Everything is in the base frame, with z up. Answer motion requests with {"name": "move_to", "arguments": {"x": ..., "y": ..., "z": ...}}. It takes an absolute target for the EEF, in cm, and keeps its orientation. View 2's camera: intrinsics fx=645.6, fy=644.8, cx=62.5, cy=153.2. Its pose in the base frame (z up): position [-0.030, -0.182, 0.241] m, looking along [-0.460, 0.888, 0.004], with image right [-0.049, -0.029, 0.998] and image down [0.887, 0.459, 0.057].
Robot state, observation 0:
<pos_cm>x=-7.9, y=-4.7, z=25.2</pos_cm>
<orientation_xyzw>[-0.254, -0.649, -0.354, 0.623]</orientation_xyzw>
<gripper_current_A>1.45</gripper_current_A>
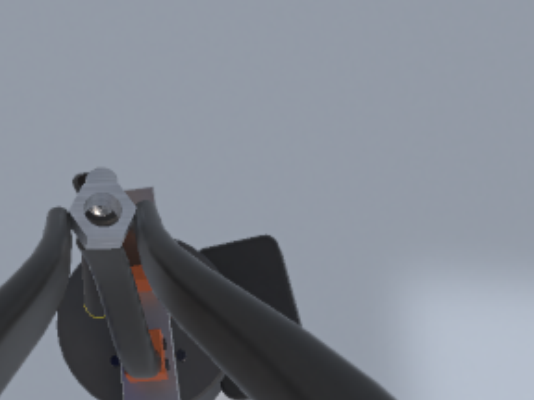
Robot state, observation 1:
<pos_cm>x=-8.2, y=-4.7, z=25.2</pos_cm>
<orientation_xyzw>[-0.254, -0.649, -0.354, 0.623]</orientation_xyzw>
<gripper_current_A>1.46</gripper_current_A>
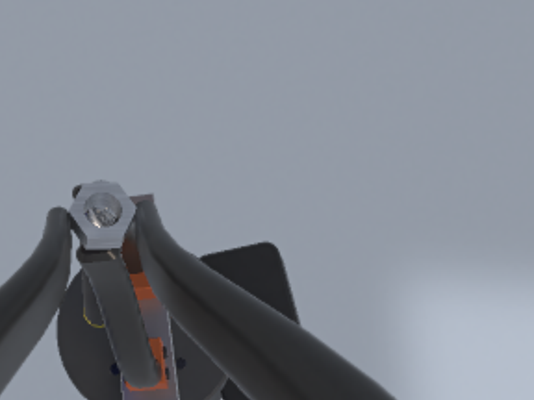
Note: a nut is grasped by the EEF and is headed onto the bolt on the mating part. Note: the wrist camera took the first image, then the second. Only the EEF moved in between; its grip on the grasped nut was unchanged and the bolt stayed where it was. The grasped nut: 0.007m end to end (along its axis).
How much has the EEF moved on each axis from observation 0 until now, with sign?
x=-0.3, y=0.0, z=0.0
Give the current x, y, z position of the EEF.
x=-8.2, y=-4.7, z=25.2
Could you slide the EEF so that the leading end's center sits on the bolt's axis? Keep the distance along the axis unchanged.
{"name": "move_to", "arguments": {"x": -9.1, "y": -4.7, "z": 25.2}}
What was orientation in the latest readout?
[-0.254, -0.649, -0.354, 0.623]
